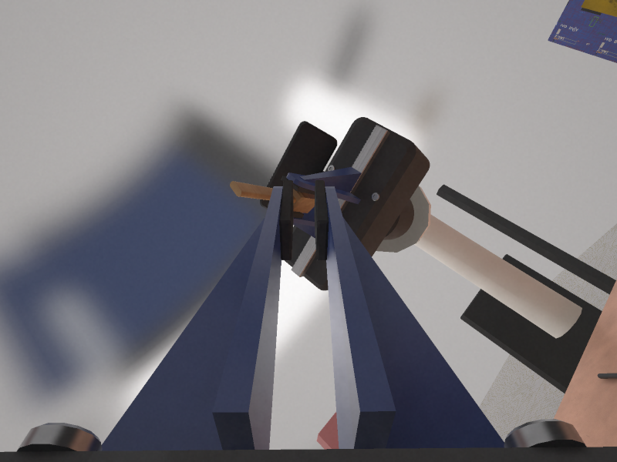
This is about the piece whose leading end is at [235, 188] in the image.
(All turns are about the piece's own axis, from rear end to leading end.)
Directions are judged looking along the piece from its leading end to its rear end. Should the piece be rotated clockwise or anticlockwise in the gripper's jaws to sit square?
anticlockwise

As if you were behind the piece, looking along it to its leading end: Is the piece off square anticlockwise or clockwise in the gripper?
anticlockwise
